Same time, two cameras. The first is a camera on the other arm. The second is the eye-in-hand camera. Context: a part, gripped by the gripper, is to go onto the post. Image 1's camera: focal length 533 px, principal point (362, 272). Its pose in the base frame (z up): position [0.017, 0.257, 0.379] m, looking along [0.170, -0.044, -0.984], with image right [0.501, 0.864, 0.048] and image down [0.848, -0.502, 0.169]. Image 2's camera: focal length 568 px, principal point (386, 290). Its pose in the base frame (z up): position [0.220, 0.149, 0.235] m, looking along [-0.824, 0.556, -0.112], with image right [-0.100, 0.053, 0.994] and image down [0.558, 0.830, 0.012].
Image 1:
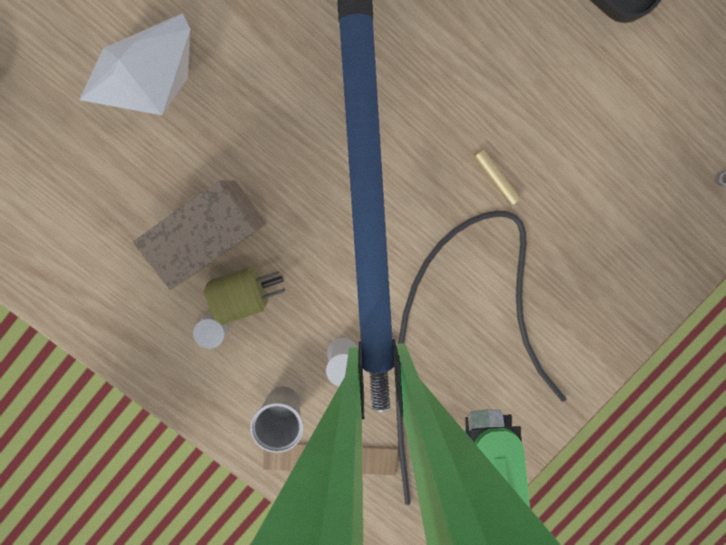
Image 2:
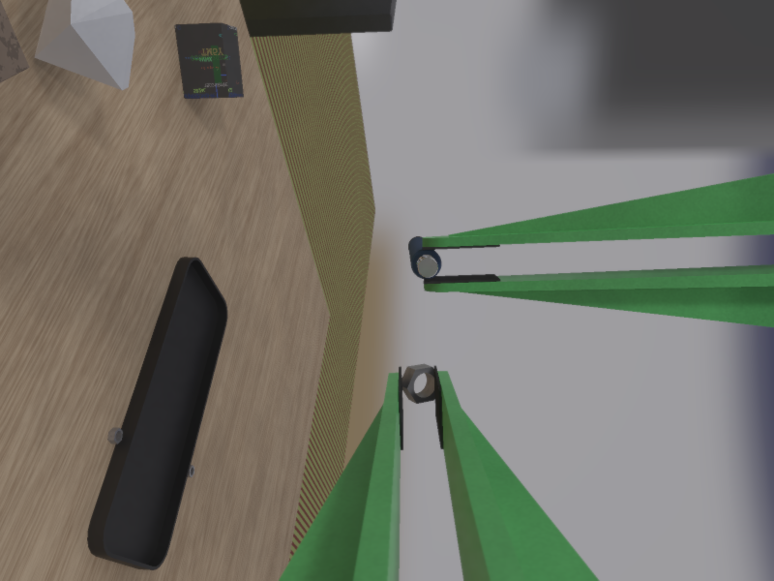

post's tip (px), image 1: (381, 408)
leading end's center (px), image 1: (484, 411)
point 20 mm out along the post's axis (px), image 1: (385, 472)
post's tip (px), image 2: (427, 267)
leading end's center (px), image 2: (416, 381)
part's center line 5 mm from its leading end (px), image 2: (424, 385)
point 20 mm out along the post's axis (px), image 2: (431, 274)
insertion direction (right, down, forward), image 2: [0.03, -0.13, 0.99]
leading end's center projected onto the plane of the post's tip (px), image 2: (415, 376)
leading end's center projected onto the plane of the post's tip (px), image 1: (483, 396)
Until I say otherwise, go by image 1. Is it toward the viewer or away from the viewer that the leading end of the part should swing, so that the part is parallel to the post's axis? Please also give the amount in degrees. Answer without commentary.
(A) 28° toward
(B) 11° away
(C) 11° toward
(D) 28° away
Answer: A
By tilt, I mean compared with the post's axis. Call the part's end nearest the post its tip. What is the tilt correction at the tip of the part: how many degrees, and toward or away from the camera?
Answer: 28° toward the camera
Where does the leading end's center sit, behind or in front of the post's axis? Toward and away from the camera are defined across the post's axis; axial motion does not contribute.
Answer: behind
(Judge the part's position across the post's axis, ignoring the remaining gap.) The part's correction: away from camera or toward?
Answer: Toward the camera.
